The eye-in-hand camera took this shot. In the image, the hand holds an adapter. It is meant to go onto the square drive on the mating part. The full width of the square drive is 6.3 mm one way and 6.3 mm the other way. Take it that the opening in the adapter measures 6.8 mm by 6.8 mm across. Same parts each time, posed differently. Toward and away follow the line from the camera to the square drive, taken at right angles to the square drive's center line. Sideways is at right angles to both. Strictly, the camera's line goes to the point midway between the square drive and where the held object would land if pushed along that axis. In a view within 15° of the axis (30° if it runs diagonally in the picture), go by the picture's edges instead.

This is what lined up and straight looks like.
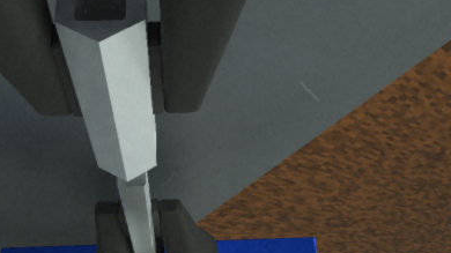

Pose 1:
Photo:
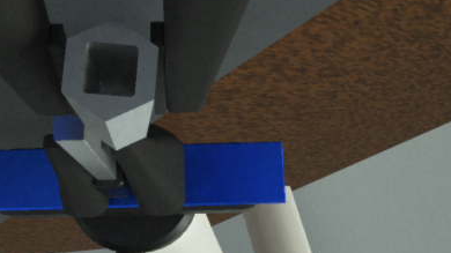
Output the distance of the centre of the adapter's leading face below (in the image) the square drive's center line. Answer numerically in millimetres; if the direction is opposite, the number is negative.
-1.4
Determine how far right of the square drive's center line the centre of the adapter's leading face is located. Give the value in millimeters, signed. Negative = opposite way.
10.6

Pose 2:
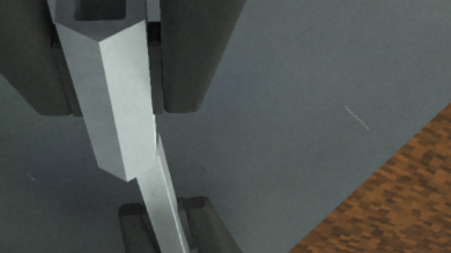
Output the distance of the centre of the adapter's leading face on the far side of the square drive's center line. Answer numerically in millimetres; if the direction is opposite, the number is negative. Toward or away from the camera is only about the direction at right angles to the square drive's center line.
-1.5
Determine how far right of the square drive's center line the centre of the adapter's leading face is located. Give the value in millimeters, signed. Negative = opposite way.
-3.7

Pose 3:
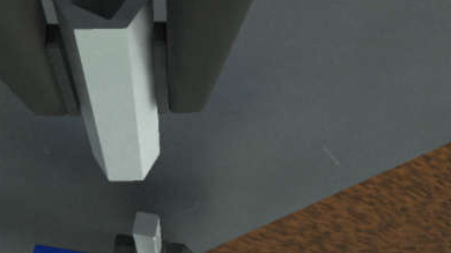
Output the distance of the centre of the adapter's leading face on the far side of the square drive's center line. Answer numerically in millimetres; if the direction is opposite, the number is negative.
1.1
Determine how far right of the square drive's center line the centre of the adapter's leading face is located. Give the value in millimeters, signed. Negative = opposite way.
-1.6

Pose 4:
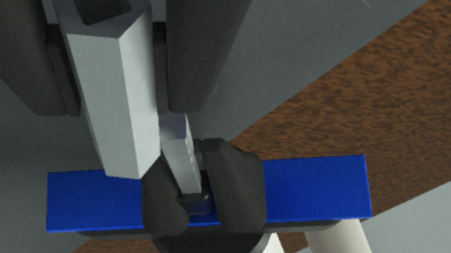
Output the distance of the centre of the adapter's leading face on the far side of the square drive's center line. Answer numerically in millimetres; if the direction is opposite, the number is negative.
-1.4
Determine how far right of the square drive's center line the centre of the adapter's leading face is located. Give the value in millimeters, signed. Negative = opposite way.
-10.6

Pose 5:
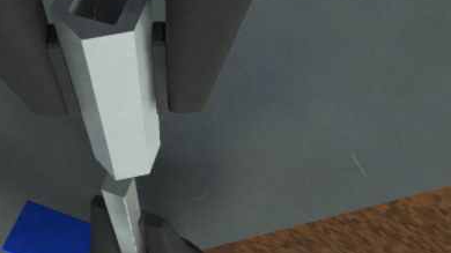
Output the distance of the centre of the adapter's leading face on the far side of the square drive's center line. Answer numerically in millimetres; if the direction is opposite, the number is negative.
-3.1
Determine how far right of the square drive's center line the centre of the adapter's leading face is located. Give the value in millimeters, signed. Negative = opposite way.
3.7

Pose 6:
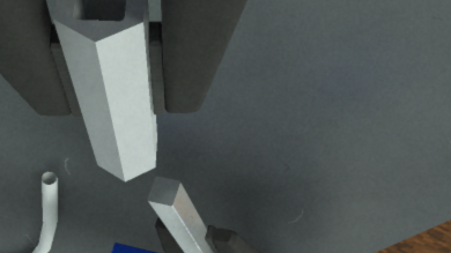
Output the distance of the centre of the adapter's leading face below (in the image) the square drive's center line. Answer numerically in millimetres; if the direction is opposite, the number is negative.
-1.4
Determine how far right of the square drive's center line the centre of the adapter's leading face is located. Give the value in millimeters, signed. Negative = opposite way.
-3.0

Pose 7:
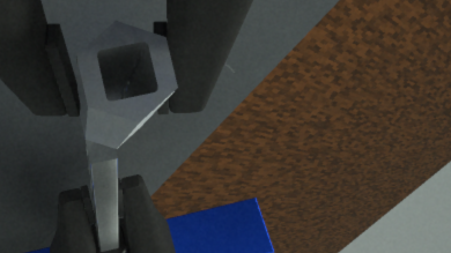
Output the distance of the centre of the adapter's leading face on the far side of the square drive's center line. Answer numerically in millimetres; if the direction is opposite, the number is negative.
0.4
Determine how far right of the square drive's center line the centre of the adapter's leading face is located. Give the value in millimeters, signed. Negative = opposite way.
2.2
